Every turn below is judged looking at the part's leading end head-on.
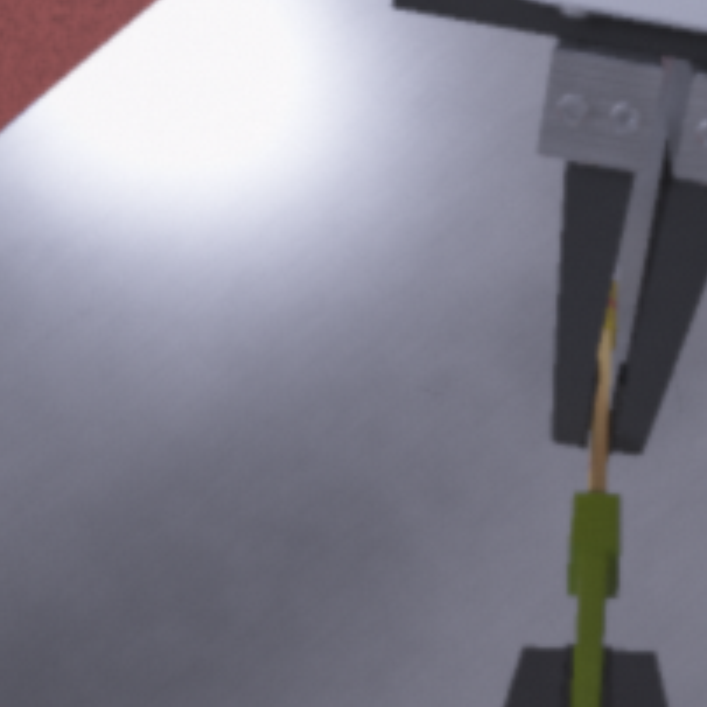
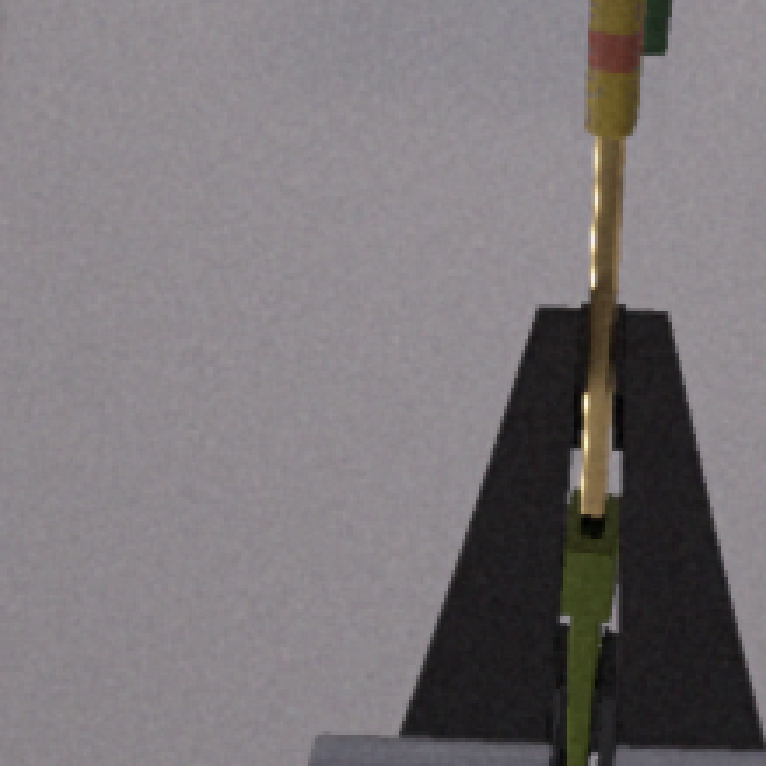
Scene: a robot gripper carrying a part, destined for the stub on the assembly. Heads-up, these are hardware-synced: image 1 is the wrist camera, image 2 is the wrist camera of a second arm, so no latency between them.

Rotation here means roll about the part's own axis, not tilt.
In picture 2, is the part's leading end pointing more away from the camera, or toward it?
toward
